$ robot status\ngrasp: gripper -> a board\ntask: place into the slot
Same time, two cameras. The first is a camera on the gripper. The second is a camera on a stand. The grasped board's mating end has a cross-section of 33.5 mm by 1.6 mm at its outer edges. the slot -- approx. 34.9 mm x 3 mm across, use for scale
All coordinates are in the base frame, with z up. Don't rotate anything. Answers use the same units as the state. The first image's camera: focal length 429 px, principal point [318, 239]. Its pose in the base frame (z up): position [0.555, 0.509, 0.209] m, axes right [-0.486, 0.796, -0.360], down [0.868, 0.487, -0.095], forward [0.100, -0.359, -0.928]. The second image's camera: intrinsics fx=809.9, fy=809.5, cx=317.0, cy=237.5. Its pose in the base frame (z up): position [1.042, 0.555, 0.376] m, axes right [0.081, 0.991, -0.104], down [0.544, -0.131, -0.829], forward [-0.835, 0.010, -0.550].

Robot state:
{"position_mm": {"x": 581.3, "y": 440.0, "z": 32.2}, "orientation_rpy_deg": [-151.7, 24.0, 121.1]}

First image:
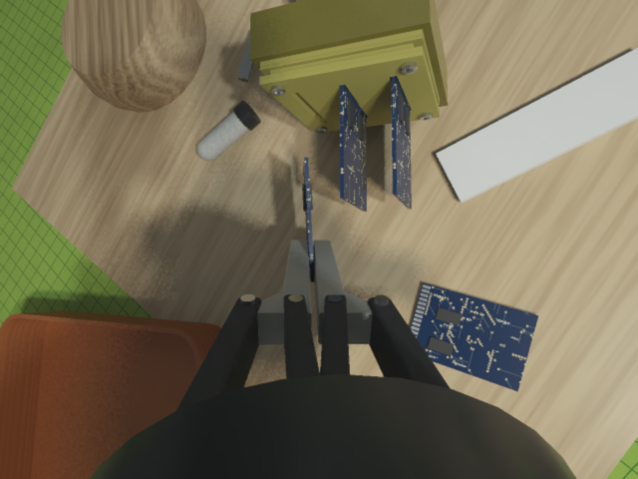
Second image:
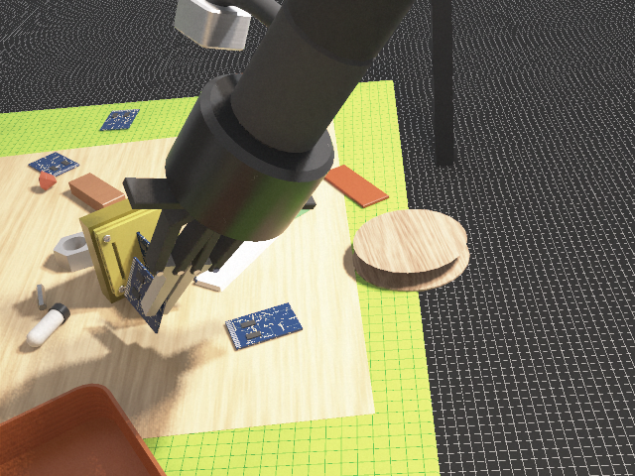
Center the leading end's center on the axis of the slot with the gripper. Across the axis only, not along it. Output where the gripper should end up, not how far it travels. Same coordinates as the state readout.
{"x": 580.2, "y": 441.8, "z": 31.9}
